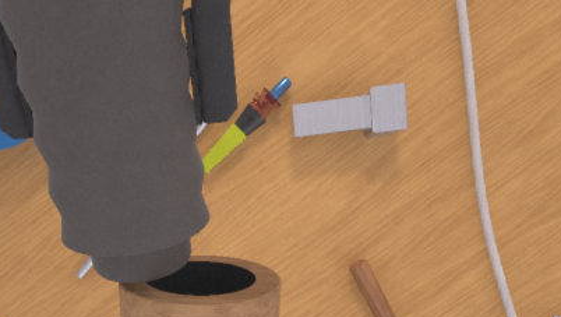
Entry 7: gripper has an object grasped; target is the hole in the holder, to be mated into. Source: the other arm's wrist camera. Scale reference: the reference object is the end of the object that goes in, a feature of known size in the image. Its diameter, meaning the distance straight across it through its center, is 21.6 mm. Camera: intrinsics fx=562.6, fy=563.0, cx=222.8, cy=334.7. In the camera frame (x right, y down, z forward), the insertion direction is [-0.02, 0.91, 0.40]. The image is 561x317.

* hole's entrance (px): (200, 276)
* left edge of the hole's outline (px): (144, 277)
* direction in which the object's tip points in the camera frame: [0.10, 0.83, 0.55]
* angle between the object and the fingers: 0 degrees
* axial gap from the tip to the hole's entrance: 3.5 mm
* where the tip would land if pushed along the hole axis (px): (144, 275)
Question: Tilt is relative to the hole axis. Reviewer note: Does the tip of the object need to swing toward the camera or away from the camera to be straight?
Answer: The tip needs to swing 9° toward the camera.
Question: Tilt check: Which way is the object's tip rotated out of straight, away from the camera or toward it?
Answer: The tip is rotated 9° away from the camera.
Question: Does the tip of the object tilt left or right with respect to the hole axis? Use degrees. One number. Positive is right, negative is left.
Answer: 7
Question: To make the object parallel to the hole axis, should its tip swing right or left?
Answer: left
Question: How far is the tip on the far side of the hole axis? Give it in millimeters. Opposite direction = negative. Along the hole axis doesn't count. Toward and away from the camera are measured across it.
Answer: 1.4
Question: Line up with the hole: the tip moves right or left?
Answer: right
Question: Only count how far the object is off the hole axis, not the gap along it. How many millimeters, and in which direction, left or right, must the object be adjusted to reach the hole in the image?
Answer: 12.4 mm, right
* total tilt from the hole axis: 12 degrees
